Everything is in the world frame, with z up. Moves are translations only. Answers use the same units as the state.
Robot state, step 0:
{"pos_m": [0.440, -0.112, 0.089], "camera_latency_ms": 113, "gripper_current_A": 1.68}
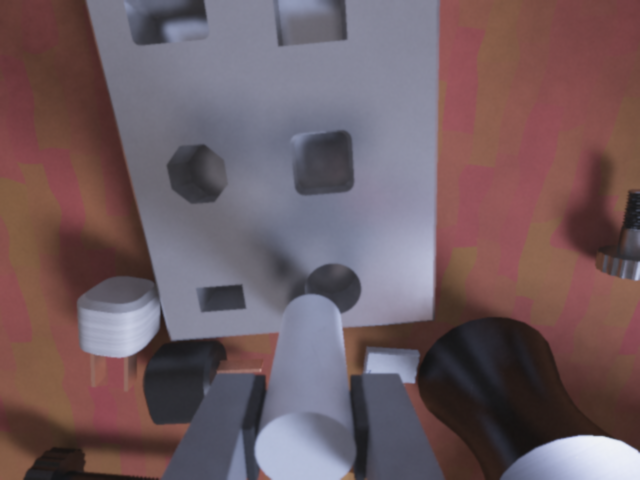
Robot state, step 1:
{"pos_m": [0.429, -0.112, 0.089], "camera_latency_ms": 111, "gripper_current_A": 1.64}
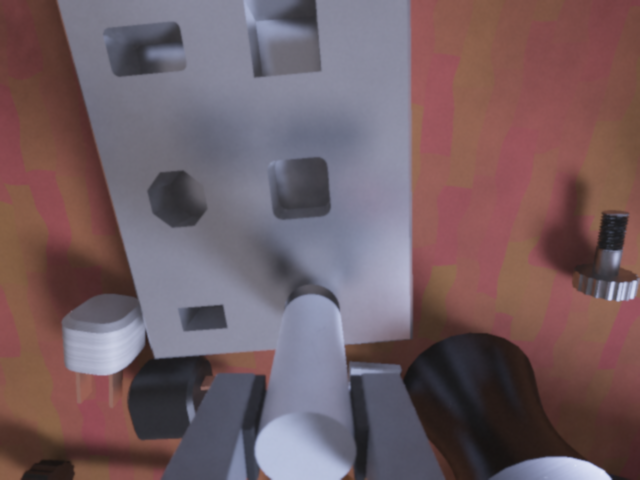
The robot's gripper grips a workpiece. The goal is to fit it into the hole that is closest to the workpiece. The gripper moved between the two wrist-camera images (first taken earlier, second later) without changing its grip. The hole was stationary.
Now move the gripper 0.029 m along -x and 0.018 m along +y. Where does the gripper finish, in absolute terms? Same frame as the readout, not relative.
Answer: [0.400, -0.094, 0.089]
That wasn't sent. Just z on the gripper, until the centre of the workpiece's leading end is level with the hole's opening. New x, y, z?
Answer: [0.429, -0.112, 0.082]
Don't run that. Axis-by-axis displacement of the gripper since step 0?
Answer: [-0.011, 0.000, 0.000]
